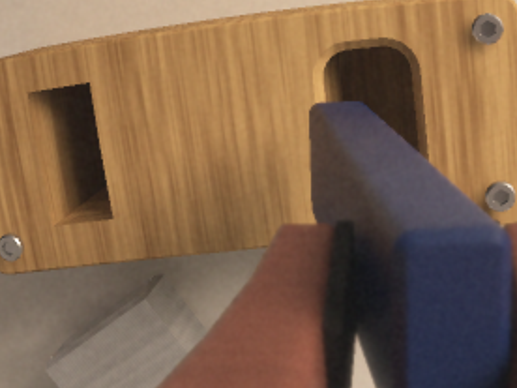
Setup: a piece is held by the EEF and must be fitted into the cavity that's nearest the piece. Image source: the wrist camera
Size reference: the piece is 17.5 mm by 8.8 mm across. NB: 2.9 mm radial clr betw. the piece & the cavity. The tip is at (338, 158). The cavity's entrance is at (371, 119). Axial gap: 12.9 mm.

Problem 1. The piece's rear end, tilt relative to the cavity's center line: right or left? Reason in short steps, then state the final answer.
Tip at (338, 158)
50 mm back along its center line: (394, 249)
If it were straight, that would be at (295, 262)
The difference has a component of 98.5 px right
At about 10.11 px/mm, that's 98.5 / 10.11 = 9.7 mm
Its rear end leans asin(9.7 / 50) = 11° that way, so its tip points left
Answer: right

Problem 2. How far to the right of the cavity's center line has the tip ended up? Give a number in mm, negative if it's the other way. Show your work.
Tip at (338, 158), cavity at (371, 119)
Gap along the axis ≈ 12.9 mm
Pushed straight in, it lands at (345, 142)
Its miss has a component of 26.0 px left
Scale that way ≈ 6.11 px/mm
Offset = 26.0 / 6.11 = 4.3 mm
Answer: -4.3

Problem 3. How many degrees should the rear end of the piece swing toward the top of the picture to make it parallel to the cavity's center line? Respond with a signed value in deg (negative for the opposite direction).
-1

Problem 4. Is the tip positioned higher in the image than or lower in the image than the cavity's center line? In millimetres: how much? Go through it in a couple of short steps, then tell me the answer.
Tip at (338, 158), cavity at (371, 119)
Gap along the axis ≈ 12.9 mm
Pushed straight in, it lands at (345, 142)
Its miss has a component of 23.5 px toward the bottom of the picture
Scale that way ≈ 6.01 px/mm
Offset = 23.5 / 6.01 = 3.9 mm
Answer: 3.9 mm lower

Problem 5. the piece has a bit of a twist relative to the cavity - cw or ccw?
cw

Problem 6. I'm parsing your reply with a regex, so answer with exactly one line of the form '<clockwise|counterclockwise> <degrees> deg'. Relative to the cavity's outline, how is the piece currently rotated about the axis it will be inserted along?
clockwise 5 deg
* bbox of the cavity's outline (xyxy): [322, 47, 419, 189]
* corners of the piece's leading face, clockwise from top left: (314, 108), (360, 106), (362, 208), (317, 210)
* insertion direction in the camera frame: [0.00, -0.35, 0.94]
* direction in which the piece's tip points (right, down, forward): [-0.19, -0.33, 0.93]
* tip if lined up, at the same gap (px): (366, 133)
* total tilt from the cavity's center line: 11 degrees
